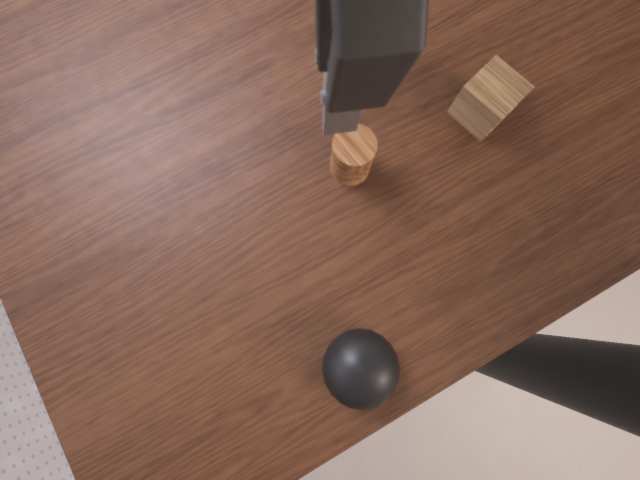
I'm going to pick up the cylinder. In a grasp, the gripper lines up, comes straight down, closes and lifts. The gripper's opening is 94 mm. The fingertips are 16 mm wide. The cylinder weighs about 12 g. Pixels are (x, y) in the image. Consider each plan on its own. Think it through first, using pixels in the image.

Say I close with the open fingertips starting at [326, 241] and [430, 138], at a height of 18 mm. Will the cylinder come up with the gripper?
Way in: clear.
Between the pads: nothing. They close 6 mm to the side of it.
Answer: No

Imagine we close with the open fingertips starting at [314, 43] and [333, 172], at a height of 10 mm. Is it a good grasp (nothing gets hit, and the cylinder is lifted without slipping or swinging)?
Way in: a finger hits the cylinder at [340, 161].
Answer: No

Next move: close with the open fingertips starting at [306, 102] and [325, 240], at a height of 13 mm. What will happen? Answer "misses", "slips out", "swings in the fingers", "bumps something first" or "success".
Way in: clear.
Between the pads: nothing. They close 3 mm to the side of it.
Answer: misses

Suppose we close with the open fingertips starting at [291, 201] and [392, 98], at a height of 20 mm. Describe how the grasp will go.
Way in: clear.
The fingers overlap it by 16 mm from their tips.
Width at the pads: 26 mm
Once gripped, the pads press on it head-on.
Weight: about 12 g
Center of mass: [352, 156], 7 mm horizontally from the middle of where it's gripped
The pads can hold that.
Answer: It's held firmly, and lifts cleanly.

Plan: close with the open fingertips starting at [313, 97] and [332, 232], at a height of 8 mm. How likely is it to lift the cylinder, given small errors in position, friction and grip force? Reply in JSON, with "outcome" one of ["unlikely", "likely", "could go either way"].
Way in: clear.
The fingers overlap it by 28 mm from their tips.
They meet a corner or a slope.
That's too steep for friction to hold.
Answer: {"outcome": "unlikely"}
